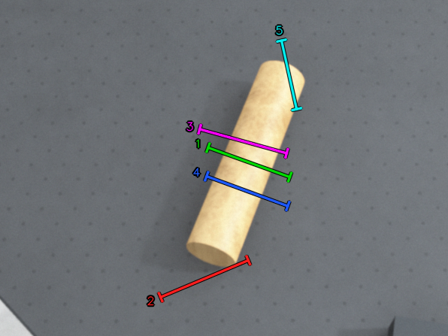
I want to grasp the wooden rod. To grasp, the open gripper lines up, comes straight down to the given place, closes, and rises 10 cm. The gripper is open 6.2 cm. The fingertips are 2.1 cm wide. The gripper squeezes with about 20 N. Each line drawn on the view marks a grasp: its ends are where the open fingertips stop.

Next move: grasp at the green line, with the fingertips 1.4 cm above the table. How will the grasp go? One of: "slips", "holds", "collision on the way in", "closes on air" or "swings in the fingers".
holds
